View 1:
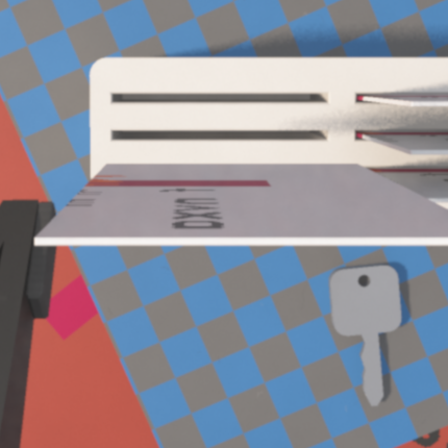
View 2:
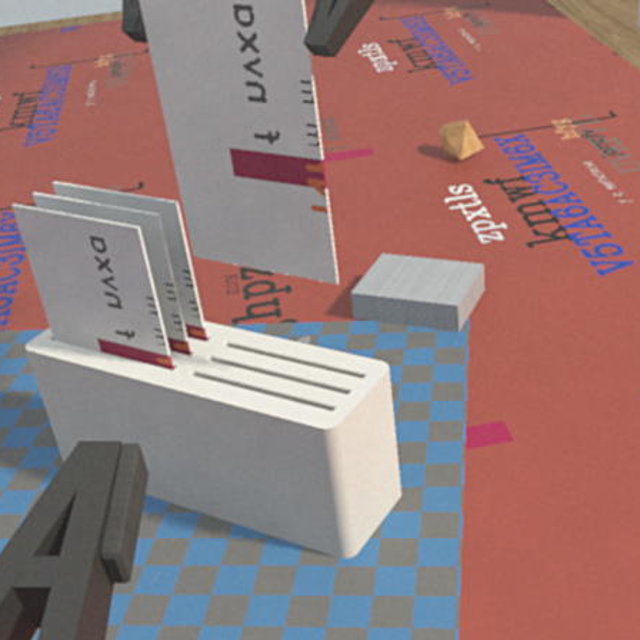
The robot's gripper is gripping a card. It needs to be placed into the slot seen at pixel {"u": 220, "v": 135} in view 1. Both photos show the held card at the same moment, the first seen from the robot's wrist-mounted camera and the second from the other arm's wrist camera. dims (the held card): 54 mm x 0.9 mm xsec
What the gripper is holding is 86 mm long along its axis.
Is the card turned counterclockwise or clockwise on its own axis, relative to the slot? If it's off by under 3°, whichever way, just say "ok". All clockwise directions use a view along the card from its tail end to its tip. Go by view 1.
ok

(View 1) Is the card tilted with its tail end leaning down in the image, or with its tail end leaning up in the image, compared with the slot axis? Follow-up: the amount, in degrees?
0.0°

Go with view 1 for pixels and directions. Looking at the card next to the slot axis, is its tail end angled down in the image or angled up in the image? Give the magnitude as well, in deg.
0.0°

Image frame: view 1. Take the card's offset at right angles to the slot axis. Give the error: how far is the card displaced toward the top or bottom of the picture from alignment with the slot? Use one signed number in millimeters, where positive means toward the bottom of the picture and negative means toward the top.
+4.2 mm

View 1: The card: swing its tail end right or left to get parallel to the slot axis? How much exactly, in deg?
0.0°

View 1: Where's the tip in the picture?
x=232, y=165

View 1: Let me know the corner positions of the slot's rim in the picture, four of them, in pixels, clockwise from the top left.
x=112, y=130, x=328, y=130, x=328, y=140, x=112, y=140

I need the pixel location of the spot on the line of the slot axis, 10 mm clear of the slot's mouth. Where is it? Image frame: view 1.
x=221, y=137

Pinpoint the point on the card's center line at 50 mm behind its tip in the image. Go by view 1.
x=248, y=197

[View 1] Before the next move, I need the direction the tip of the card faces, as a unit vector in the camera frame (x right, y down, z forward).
[0.00, -0.09, 1.00]

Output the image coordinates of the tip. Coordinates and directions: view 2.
x=263, y=269

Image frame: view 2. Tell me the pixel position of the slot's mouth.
x=276, y=374

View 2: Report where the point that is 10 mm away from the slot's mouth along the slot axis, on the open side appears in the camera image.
x=271, y=348

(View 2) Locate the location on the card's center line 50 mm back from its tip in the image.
x=236, y=112

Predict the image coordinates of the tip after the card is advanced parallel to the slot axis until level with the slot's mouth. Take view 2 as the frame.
x=280, y=366

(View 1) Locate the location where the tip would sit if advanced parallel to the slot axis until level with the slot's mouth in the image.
x=225, y=151
